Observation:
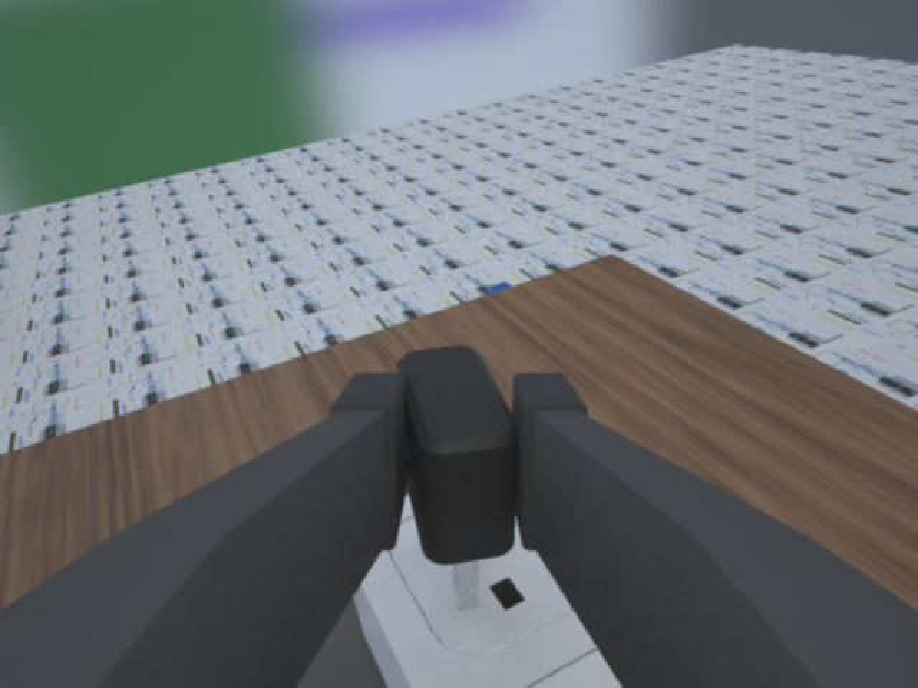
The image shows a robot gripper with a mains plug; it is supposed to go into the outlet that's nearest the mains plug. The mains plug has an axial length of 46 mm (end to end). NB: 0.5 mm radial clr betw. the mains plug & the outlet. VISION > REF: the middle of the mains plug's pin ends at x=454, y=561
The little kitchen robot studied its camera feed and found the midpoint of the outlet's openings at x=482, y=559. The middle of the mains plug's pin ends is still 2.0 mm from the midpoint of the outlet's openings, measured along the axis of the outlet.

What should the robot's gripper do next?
Tilt the mains plug's top 7 degrees to the left, pivoting on its tip. Turn it 14 degrees anticlockwise, as seen from its top. Shift the mains plug 6.4 mm to the right and 0.8 mm away from the viewer. Then guide it straight in.
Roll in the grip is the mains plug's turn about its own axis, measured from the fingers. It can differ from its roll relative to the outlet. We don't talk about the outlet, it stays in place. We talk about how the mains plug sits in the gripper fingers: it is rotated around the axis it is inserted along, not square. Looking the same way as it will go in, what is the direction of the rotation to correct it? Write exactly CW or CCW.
CW
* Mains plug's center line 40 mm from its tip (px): x=453, y=412
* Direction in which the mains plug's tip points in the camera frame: [0.00, 0.88, 0.48]
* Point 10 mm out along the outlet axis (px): x=478, y=528
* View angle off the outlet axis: 43 degrees
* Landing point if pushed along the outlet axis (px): x=455, y=567
